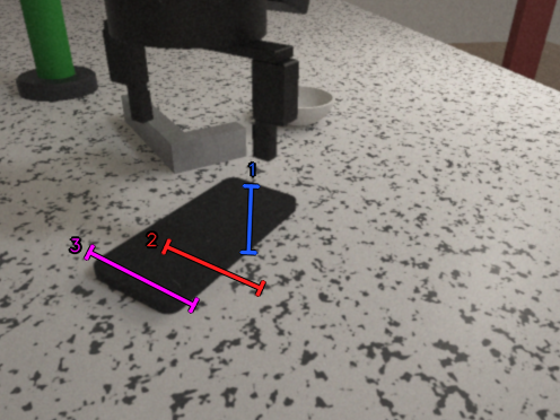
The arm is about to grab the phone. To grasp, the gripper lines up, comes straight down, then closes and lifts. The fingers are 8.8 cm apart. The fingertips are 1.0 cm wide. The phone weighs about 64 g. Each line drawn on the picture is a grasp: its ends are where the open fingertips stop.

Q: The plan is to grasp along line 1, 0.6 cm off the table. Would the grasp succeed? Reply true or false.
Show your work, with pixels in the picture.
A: Open fingertips: [251, 186] and [248, 252]
Way in: a finger hits the phone at [245, 184].
Answer: false
